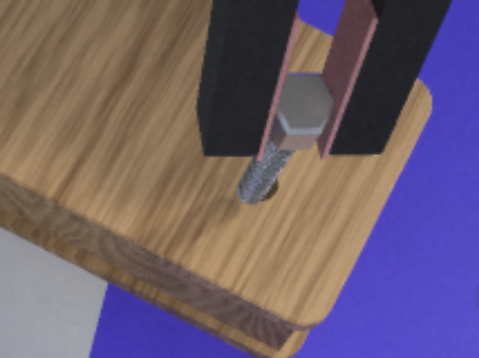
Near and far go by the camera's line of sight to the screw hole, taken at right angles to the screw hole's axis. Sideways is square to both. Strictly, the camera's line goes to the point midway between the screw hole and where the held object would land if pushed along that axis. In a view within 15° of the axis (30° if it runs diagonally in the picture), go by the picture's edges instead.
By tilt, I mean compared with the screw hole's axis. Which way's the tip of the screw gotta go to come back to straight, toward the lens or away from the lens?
Toward
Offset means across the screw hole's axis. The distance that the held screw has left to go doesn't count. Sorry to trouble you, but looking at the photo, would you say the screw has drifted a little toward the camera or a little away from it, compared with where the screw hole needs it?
toward
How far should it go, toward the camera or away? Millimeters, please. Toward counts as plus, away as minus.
-3.5 mm
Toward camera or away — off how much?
3.5 mm toward the camera.
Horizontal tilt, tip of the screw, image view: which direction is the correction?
Right
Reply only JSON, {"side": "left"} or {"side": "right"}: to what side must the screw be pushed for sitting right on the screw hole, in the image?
{"side": "right"}
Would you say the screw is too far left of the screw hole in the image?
Yes
